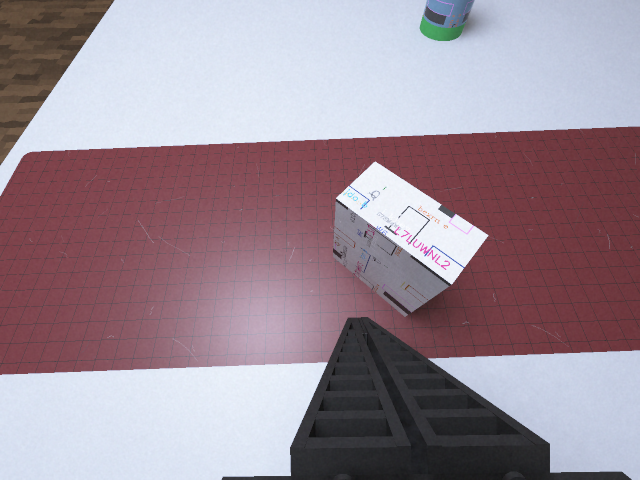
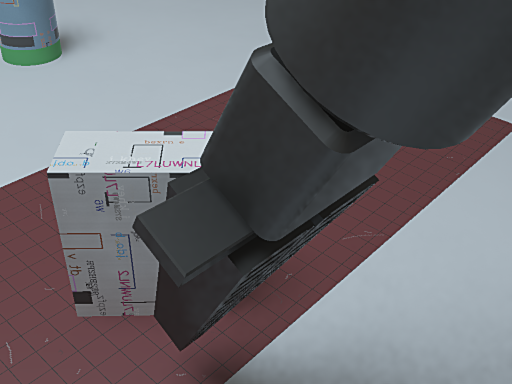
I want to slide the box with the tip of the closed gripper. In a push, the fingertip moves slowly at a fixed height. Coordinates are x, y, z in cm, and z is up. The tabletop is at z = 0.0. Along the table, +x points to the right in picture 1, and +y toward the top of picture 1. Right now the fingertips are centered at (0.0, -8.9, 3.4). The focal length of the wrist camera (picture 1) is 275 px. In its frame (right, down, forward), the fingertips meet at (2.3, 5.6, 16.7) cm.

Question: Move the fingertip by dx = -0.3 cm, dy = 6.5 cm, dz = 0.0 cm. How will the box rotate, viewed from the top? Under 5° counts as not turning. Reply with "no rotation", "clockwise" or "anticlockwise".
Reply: clockwise

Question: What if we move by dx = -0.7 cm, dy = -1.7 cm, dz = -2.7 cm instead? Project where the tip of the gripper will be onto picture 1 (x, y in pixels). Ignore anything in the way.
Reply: (345, 363)

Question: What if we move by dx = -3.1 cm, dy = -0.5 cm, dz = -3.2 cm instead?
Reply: (309, 344)

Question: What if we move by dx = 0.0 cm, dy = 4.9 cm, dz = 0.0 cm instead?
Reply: (353, 256)

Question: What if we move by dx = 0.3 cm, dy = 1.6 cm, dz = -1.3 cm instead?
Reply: (359, 309)

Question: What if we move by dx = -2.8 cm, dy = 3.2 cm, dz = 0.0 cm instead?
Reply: (311, 281)
